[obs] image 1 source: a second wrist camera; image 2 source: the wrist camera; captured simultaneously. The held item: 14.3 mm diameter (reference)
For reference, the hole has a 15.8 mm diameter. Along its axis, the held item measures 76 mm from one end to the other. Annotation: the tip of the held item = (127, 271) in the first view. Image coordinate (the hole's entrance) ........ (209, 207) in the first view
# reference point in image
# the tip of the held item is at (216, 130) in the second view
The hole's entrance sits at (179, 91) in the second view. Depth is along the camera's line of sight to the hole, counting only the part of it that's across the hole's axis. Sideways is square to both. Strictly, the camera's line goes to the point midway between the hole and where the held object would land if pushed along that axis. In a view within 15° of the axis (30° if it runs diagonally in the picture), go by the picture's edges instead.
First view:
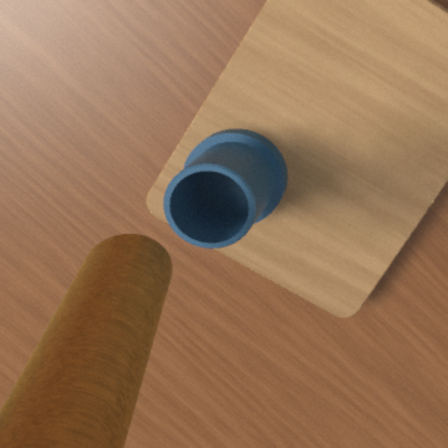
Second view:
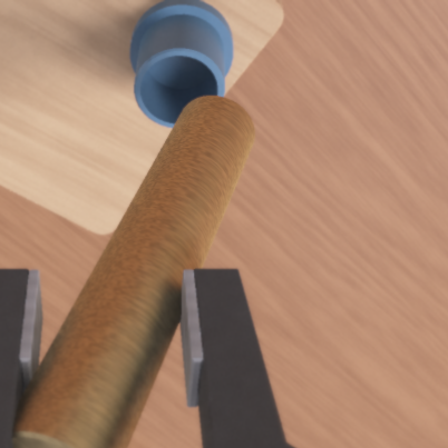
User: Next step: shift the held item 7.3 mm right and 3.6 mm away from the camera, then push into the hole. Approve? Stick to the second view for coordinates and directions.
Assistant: Not yet. That move goes the wrong way. Tilt the held item's tail end 14.6° right, pivoting on its tip. Shift the held item 7.3 mm left and 3.6 mm away from the camera. Then push it straight in.
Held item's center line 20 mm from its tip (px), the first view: (101, 335)
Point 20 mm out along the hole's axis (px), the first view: (169, 251)
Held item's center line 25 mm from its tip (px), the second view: (176, 211)
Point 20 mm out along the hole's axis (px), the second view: (175, 146)
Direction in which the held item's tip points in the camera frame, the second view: [0.34, -0.63, 0.70]
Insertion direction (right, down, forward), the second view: [0.09, -0.67, 0.74]
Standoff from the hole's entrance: 20.1 mm
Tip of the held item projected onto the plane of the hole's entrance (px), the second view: (215, 75)
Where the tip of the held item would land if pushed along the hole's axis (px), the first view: (174, 224)

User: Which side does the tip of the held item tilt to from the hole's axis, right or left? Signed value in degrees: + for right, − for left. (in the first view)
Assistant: -11.0

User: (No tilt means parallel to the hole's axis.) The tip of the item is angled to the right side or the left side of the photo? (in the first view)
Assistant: It is angled to the left side.
